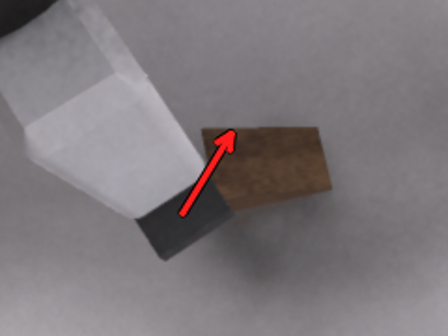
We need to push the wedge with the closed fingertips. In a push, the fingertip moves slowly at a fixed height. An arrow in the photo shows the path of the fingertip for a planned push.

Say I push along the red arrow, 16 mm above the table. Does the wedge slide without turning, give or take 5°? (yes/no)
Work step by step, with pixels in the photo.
The push goes from (182, 213) to (231, 133).
In the photo, it goes mostly up.
The center of mass is at (256, 167). Projected to the push's height, it's at (254, 161).
The push's line passes left of the center of mass.
Pushing up, left of the center of mass, turns it clockwise.
Answer: no
